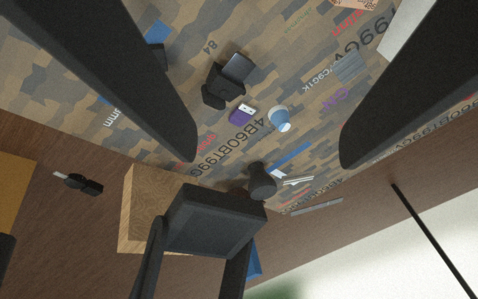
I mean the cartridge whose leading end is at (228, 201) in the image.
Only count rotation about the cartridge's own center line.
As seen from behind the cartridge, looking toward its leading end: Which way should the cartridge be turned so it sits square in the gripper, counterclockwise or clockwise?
clockwise
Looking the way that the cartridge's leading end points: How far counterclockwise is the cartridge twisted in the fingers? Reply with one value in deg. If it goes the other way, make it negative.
7
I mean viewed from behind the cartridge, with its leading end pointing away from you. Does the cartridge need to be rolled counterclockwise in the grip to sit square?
no
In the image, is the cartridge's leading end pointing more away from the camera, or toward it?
toward
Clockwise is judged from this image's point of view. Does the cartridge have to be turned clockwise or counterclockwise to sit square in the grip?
counterclockwise
